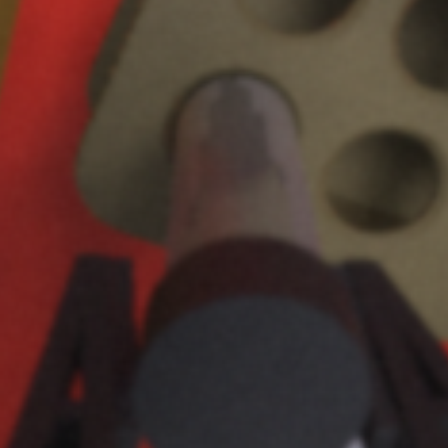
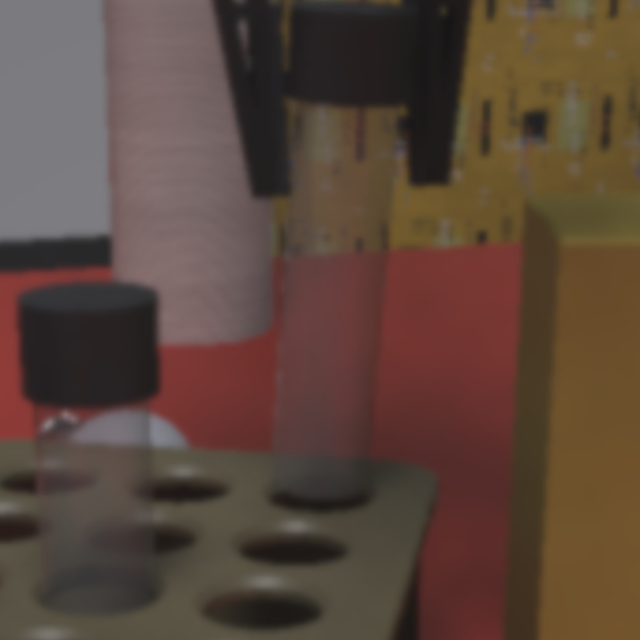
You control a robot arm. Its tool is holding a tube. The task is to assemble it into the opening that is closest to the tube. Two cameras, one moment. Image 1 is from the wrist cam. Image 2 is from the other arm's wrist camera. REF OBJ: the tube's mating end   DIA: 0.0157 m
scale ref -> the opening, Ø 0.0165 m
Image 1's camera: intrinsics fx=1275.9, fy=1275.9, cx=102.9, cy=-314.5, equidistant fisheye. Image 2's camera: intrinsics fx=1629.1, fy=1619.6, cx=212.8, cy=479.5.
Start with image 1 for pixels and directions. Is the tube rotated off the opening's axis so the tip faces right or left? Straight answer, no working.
right
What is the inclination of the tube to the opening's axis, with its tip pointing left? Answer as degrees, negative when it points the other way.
-2
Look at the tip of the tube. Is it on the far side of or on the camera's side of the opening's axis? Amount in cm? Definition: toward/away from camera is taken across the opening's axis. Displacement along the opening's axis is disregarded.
camera's side, 0.1 cm
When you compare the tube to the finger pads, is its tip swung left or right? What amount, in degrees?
right, 5°
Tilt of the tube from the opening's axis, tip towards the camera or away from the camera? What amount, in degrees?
away, 5°
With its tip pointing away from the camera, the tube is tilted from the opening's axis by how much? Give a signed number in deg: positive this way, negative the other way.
5
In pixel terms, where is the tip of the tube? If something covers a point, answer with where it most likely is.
(235, 130)
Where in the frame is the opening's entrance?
(232, 132)
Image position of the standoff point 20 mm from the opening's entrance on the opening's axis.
(242, 190)
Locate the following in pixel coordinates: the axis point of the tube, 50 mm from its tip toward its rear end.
(244, 273)
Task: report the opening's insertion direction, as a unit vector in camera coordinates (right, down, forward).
[0.04, -0.02, 1.00]
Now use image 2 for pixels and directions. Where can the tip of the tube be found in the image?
(319, 485)
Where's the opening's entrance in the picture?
(319, 493)
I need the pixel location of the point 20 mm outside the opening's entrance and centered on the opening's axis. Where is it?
(320, 376)
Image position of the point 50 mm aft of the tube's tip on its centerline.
(341, 184)
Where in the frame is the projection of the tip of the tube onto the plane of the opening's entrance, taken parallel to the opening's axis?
(319, 495)
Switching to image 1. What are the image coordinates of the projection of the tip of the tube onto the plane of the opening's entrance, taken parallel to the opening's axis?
(234, 126)
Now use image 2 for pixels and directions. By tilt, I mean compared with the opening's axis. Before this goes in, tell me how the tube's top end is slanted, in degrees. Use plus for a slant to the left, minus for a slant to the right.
-3°
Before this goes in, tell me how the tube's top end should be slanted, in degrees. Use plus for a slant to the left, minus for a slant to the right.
+3°
